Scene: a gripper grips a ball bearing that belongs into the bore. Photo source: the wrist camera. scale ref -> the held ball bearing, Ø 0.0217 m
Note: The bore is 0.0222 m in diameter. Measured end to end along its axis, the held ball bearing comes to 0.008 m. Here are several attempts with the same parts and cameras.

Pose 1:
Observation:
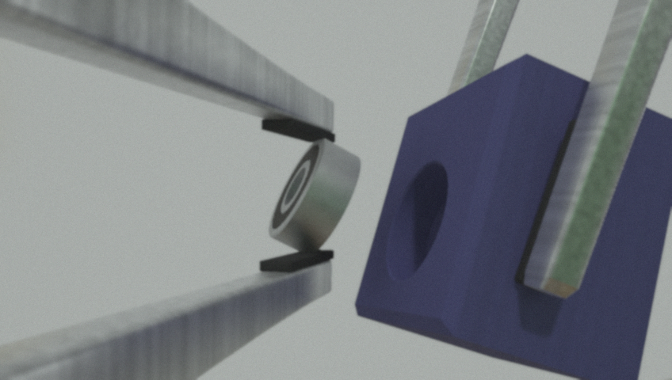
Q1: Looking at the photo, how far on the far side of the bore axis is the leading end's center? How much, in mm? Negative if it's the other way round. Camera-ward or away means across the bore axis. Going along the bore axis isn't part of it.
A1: 13.6
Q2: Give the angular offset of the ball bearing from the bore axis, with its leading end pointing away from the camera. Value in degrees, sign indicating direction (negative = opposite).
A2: 0
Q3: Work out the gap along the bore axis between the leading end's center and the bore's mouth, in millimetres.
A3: 12.1

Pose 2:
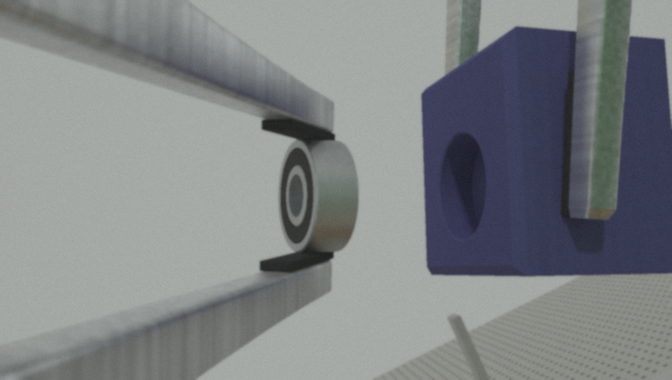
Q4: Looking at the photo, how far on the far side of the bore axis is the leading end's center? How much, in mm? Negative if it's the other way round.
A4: -1.6
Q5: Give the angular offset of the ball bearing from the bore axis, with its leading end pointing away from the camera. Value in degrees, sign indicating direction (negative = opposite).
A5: 9
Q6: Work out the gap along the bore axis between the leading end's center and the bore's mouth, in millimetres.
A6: 27.4

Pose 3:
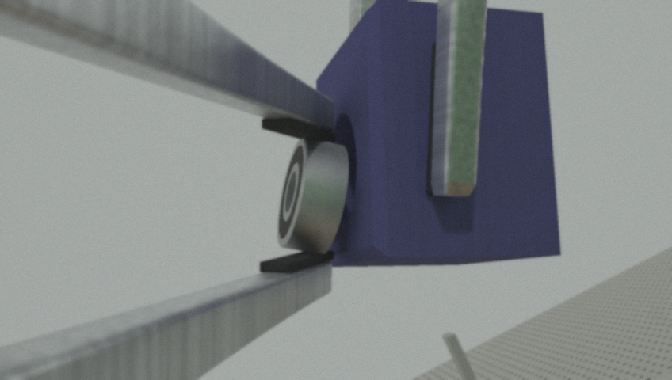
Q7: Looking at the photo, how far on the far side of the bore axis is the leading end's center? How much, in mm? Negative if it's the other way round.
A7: -2.6
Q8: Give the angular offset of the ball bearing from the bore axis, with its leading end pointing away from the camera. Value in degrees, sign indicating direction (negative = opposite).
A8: -1
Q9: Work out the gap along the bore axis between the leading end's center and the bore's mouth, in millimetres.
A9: 2.5

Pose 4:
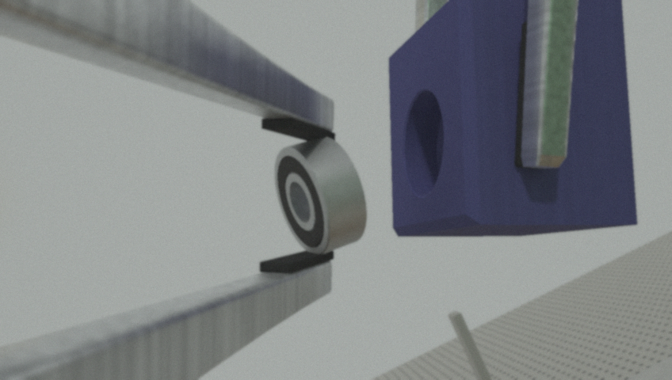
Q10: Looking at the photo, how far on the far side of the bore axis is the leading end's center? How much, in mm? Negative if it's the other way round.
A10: -5.3
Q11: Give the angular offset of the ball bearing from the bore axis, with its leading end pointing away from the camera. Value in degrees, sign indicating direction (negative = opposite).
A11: 14
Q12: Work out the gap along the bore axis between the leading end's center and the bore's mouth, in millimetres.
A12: 19.7

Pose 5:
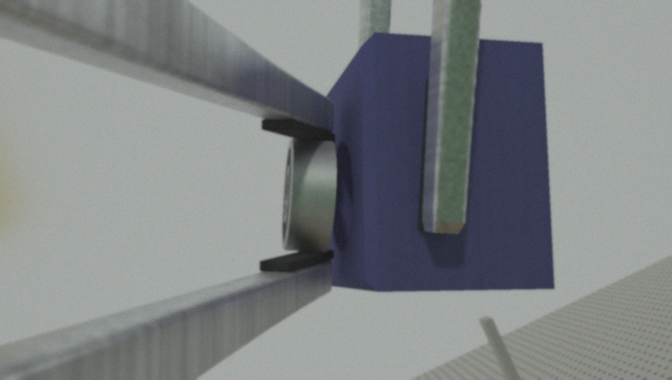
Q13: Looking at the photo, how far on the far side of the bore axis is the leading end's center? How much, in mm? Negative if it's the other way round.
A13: -4.8
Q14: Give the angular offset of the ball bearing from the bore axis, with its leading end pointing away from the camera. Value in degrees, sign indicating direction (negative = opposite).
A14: -4
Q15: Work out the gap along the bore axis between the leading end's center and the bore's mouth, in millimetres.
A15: 3.4

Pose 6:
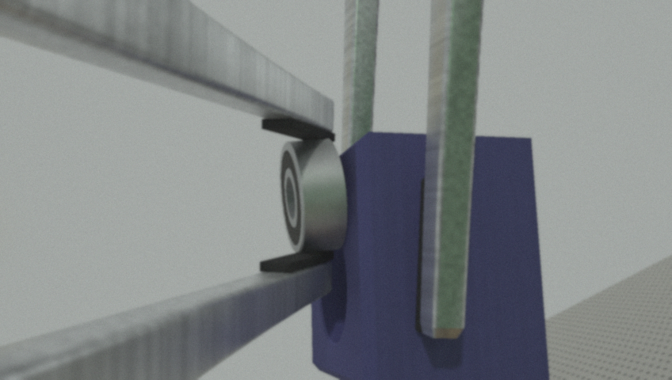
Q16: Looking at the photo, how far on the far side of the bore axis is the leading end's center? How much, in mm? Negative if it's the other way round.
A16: -5.3
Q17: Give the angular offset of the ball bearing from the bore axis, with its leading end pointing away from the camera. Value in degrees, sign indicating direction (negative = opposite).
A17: -1
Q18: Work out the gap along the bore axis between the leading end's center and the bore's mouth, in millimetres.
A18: 1.3

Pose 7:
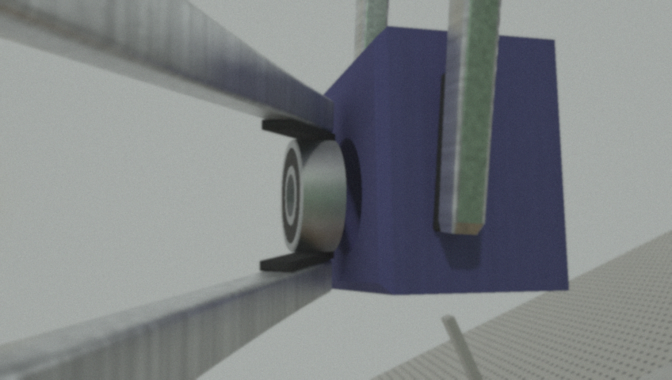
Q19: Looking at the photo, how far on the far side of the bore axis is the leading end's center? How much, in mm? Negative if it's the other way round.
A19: 0.0
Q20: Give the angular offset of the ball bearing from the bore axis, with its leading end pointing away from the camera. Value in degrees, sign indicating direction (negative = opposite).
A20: 0
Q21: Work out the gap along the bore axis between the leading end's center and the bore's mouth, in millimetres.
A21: 2.8

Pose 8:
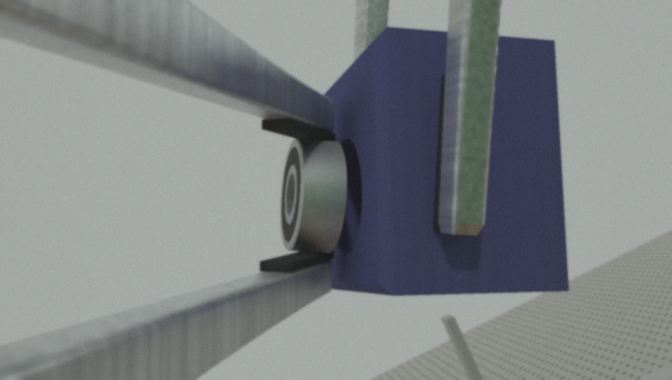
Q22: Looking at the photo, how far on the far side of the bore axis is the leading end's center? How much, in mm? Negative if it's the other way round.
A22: -0.1
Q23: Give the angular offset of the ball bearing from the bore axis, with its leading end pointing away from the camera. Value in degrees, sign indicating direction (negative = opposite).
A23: 0
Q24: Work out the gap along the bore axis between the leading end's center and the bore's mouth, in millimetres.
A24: 2.8
